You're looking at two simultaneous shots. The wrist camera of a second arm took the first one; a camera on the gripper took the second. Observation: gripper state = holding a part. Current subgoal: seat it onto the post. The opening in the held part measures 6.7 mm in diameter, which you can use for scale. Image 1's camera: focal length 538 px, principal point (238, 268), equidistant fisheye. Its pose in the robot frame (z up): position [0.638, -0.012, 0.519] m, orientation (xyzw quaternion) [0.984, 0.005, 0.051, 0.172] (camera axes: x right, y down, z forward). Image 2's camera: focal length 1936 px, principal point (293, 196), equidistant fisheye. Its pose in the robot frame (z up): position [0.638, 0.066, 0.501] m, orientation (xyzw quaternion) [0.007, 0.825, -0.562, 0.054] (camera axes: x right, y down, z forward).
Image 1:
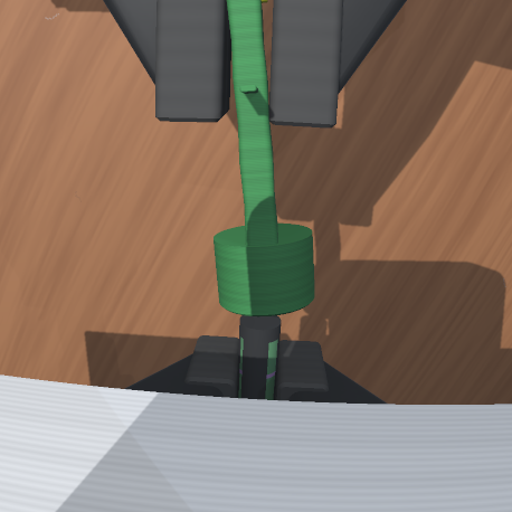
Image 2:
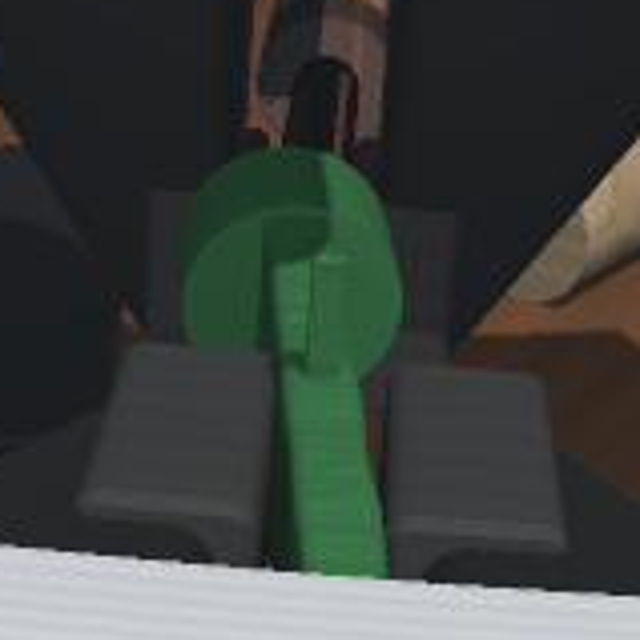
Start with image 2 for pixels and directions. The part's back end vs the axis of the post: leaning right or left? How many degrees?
Right, 6.9°
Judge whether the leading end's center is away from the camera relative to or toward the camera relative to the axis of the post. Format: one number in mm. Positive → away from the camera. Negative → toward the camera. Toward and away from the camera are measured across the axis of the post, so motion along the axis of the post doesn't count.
-9.7
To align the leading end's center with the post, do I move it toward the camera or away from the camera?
Away
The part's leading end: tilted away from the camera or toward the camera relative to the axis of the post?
Toward
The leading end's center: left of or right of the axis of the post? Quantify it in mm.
Left, 1.4 mm
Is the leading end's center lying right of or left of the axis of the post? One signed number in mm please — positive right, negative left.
-1.4
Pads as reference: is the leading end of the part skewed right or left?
Left
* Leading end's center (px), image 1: (267, 299)
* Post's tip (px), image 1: (260, 320)
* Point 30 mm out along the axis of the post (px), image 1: (270, 116)
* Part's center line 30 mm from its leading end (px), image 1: (249, 57)
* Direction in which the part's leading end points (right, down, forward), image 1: [0.08, 0.95, 0.29]
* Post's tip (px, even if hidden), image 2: (292, 335)
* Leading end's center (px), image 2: (284, 238)
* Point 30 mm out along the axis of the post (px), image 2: (261, 567)
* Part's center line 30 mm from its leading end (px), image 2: (319, 523)
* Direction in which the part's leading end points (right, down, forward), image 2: [-0.06, -0.41, 0.91]
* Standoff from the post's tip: 8.1 mm
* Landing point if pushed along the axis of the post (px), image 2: (291, 194)
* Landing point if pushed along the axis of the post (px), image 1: (263, 353)
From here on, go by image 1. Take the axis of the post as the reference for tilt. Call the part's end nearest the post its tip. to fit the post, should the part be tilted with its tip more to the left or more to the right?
left
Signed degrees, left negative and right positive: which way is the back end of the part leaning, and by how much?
-6.6°
